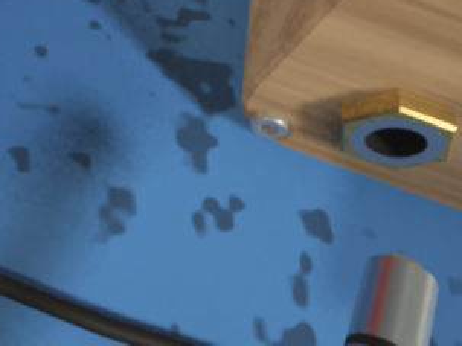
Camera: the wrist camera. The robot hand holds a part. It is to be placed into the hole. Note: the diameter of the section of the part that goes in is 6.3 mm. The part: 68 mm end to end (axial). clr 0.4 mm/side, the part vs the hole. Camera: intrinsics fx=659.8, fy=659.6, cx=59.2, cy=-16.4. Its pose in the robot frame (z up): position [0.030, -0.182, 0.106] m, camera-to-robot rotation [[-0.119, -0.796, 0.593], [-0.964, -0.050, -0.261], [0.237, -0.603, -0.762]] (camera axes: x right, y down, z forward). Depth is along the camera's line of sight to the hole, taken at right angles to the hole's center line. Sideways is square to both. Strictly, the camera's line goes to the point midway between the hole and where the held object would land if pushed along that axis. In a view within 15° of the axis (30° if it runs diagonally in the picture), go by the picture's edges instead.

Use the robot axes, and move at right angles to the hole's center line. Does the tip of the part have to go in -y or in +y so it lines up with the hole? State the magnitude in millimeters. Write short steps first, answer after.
Move right ≈ 0.5 mm, along [-0.30, -0.75, 0.59]
Move away from the camera ≈ 9.6 mm, along [-0.22, -0.55, -0.81]
y: 0.5 × -0.75 + 9.6 × -0.55 = -5.7 mm
So: 5.7 mm -y
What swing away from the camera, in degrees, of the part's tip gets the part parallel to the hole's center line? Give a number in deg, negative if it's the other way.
-10
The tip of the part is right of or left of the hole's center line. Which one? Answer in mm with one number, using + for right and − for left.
-0.5
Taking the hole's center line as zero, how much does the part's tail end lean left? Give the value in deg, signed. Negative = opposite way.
13
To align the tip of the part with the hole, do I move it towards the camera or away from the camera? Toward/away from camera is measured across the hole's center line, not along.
away
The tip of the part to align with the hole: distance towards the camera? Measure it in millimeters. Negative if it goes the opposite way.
-9.6
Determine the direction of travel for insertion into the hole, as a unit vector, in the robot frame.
[0.93, -0.38, 0.00]
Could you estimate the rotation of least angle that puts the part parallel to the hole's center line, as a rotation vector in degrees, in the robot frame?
[0, 0, 16]
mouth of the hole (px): [395, 142]
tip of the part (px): [402, 268]
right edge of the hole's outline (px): [427, 143]
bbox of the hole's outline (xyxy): [364, 126, 427, 157]
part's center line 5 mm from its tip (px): [392, 315]
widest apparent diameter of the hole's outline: 63 px
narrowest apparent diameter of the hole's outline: 30 px
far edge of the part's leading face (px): [402, 281]
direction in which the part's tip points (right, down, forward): [0.51, -0.60, 0.62]
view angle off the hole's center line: 58°
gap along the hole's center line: 19.8 mm
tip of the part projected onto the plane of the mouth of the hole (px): [387, 97]
